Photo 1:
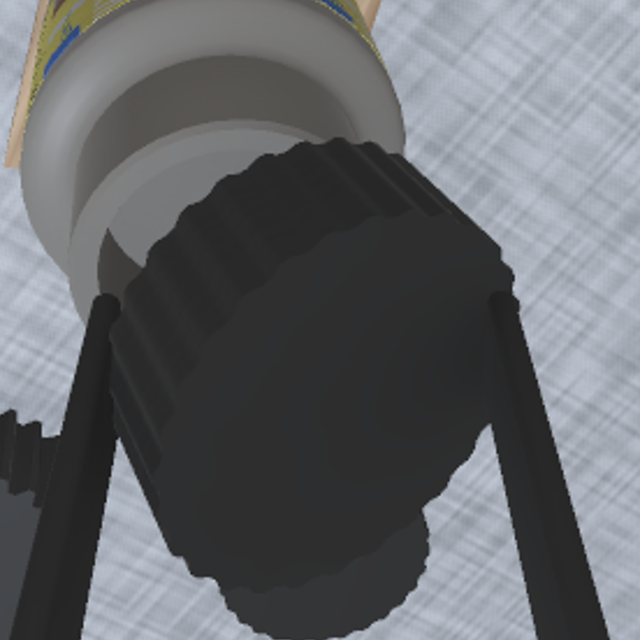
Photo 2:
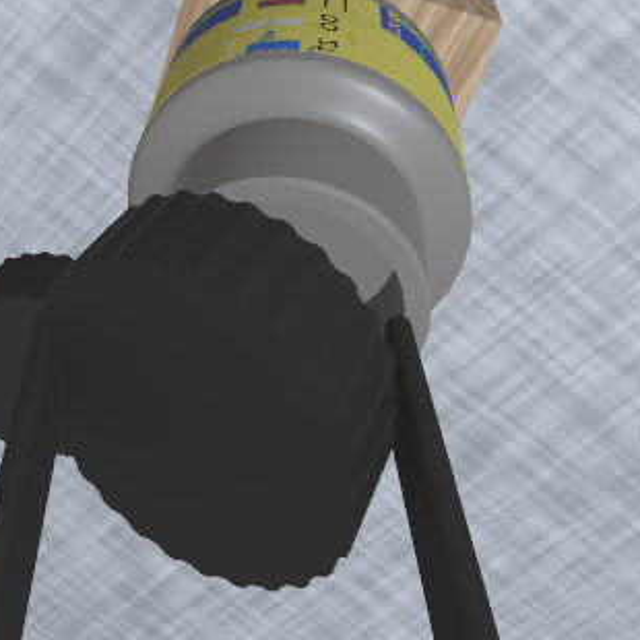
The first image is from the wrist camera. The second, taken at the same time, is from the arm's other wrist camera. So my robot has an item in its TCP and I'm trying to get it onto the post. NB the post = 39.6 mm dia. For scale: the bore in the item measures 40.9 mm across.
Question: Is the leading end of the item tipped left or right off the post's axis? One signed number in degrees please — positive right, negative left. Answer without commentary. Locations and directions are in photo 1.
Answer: -20
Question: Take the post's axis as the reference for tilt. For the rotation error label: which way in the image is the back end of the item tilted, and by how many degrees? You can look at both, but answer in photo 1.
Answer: Right, 20°
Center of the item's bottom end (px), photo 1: (287, 313)
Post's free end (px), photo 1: (230, 264)
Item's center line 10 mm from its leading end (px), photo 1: (331, 373)
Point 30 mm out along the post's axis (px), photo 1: (259, 482)
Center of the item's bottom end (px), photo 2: (236, 343)
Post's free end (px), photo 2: (285, 303)
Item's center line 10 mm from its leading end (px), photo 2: (198, 398)
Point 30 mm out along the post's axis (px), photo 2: (265, 500)
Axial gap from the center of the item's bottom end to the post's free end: 8.6 mm
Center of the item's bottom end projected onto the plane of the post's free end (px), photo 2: (243, 297)
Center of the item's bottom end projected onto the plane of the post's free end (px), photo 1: (277, 261)
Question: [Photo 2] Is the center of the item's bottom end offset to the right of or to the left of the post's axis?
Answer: Left
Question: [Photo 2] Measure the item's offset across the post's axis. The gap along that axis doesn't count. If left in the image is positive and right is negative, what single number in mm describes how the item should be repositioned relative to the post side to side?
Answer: -5.9 mm
